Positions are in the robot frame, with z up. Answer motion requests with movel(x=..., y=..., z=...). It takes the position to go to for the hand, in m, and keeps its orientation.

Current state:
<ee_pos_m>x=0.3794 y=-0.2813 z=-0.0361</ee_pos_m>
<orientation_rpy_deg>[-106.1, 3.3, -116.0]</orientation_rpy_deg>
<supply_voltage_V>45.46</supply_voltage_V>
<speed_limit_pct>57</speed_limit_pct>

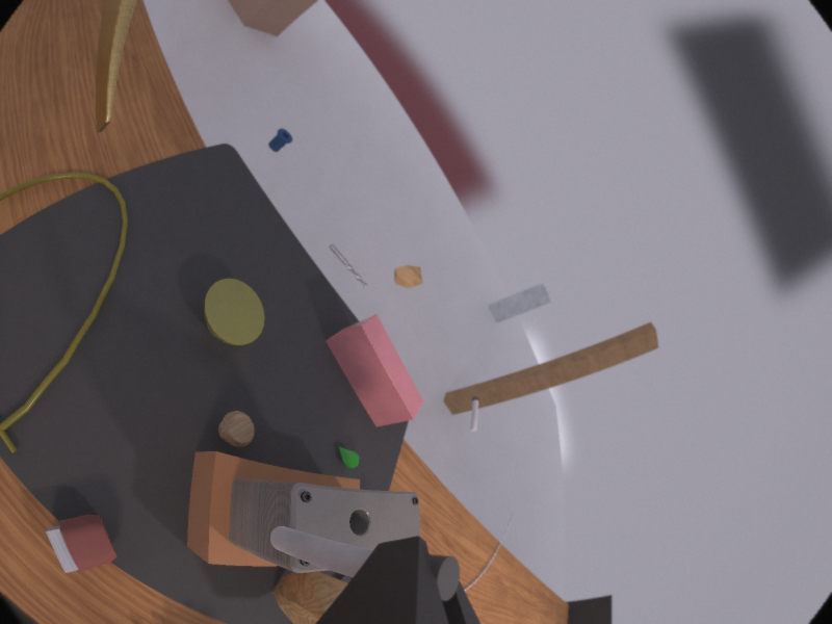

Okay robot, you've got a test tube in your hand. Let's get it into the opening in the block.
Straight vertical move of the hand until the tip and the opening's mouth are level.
movel(x=0.3794, y=-0.2813, z=-0.0365)
